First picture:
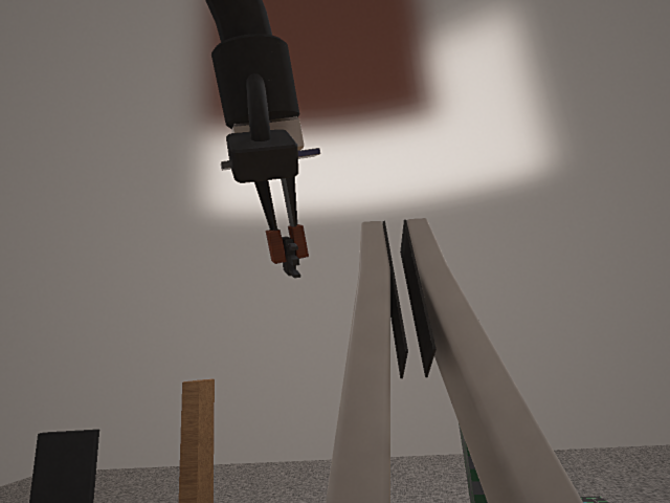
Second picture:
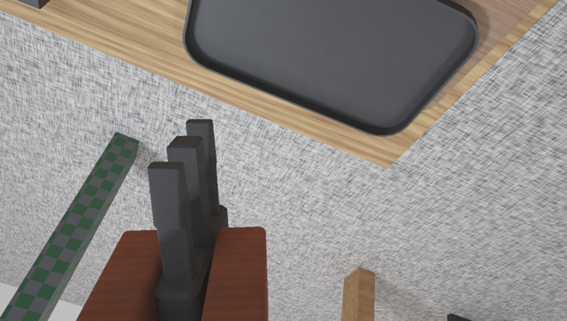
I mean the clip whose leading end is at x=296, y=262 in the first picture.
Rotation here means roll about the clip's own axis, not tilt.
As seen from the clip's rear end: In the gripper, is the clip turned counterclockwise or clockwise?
Counterclockwise
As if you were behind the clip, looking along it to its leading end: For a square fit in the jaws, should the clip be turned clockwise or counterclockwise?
Clockwise
